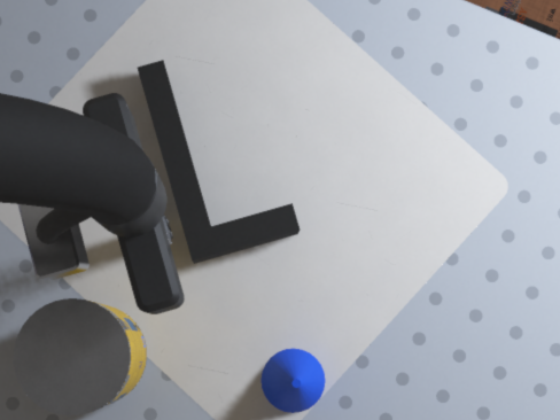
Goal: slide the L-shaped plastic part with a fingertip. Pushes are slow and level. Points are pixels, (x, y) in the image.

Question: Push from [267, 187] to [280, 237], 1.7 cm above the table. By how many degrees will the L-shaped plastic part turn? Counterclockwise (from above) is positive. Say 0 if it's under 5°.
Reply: -13

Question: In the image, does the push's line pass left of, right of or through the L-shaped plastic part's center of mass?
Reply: Right of it

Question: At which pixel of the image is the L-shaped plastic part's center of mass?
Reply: [201, 182]

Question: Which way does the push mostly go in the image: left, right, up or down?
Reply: down
